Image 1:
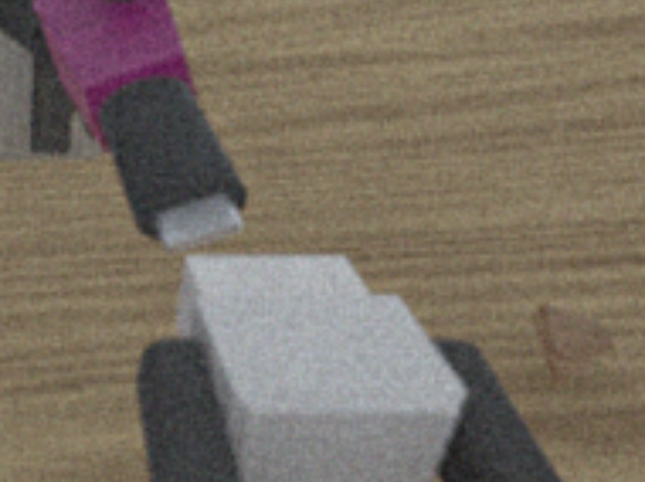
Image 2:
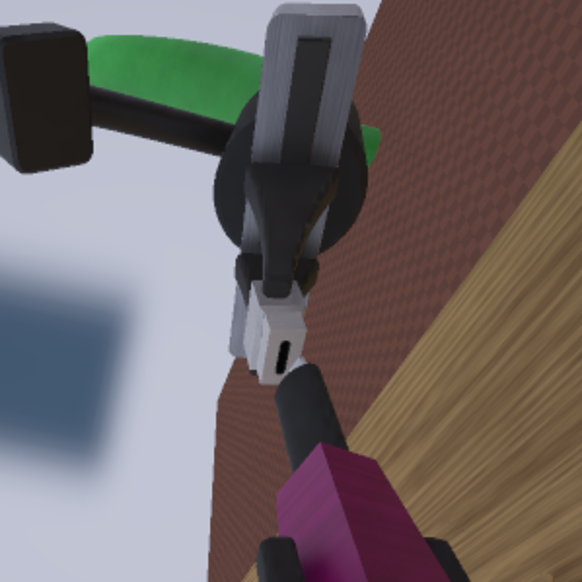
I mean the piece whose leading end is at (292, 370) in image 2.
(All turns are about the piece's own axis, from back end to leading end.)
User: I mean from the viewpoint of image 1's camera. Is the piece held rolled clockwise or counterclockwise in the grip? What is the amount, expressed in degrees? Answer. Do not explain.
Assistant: counterclockwise, 20 degrees
